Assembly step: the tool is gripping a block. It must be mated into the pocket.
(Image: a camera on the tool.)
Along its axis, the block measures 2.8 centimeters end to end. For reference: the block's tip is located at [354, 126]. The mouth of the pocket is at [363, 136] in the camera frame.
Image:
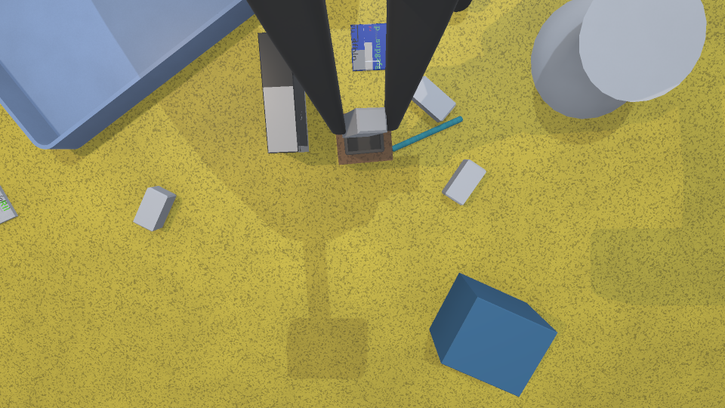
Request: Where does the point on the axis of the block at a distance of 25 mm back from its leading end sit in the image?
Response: [370, 121]
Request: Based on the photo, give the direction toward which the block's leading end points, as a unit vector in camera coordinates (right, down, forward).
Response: [-0.32, -0.11, 0.94]
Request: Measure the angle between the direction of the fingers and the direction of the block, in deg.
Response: 34°
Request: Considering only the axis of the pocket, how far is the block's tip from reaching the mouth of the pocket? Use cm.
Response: Can't tell exactly when looking along the axis: probably 0 to 1.5 cm. A look from the side would help.
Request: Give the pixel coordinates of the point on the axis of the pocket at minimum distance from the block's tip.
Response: [363, 135]
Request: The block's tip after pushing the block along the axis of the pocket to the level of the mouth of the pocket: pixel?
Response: [355, 128]
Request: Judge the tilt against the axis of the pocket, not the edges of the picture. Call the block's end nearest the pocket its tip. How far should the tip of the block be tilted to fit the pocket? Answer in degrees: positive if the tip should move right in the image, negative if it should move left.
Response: +19°
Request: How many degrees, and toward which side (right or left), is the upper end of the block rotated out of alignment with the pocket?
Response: 19° to the right
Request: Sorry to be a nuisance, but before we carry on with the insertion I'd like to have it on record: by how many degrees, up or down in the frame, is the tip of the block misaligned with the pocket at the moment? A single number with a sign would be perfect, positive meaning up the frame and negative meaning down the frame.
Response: -2°
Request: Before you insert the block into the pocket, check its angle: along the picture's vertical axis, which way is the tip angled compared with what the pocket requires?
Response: Down
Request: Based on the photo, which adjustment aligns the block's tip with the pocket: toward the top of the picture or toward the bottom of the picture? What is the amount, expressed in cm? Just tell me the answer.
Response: Down, 0.5 cm
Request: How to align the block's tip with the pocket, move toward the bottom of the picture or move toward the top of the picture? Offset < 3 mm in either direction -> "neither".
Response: Down
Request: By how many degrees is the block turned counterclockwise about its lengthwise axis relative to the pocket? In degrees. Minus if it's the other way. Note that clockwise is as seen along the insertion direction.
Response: -1
